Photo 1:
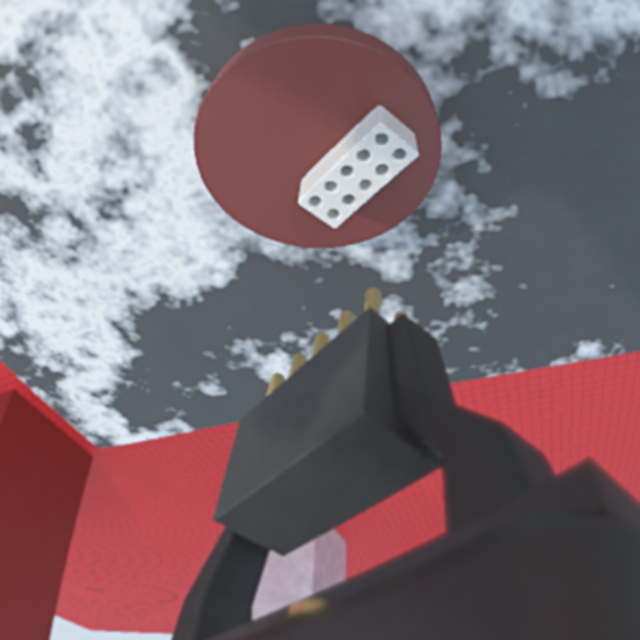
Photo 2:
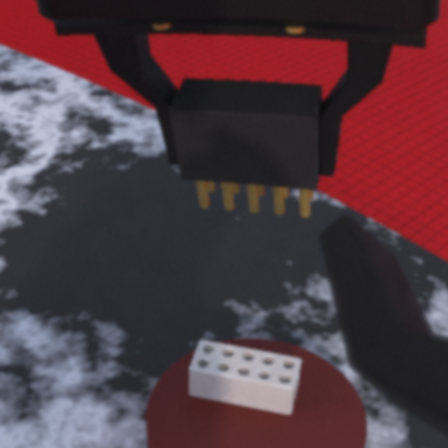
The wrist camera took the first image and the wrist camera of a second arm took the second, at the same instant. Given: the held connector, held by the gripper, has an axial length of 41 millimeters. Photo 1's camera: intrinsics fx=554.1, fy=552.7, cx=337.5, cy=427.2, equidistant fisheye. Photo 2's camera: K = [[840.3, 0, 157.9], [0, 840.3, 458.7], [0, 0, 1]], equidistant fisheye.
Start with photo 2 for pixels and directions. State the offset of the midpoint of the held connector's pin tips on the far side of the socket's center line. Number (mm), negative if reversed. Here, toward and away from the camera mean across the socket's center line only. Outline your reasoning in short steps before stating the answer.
Photo 2: leading end at (256, 200), socket at (246, 363)
Photo 1: leading end at (336, 348), socket at (356, 178)
Let g be the gap along the axis, d the offset away from photo 2's camera, and s the offset to the right in photo 2
s ≈ 0.0 mm
In photo 2 it looks 51.7 mm out along the axis: 0.7 g + 0.71 d = 51.7
In photo 1 it looks -4.2 mm across the axis (right is positive): 0.84 d - 0.54 s = -4.2
Solving: g = 78.9 mm, d = -5.0 mm
So: -5.0
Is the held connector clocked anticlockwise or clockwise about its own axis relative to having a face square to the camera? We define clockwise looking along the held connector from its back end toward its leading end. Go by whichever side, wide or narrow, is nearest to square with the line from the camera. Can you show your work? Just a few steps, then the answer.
Across its leading end, its midline runs from (203, 196) to (311, 206)
Square to the camera, that would run from (201, 205) to (312, 196)
So it's rolled about 14° clockwise
So: clockwise
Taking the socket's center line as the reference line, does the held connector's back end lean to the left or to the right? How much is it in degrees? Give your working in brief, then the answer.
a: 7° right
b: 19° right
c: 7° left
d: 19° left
Leading end at (256, 200)
30 mm back along its center line: (249, 125)
If it were straight, that would be at (261, 118)
The difference has a component of 11.7 px to the left
At about 3.43 px/mm, that's 11.7 / 3.43 = 3.4 mm
Its back end leans asin(3.4 / 30) = 7° that way, so its leading end points to the right
So: c
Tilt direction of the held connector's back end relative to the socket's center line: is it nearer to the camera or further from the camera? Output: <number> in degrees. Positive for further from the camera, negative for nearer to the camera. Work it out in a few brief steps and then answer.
If it were straight, the held connector would be seen about 56° from end-on
It's seen about 48° from end-on
Its back end leans 56 - 48 = 8° nearer to the camera, so its leading end points further from the camera
So: -8
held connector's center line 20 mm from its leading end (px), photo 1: (327, 412)
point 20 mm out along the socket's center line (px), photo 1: (356, 211)
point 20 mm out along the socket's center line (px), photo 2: (248, 325)
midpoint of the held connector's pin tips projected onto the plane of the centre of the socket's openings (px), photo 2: (245, 372)
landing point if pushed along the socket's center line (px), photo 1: (343, 171)
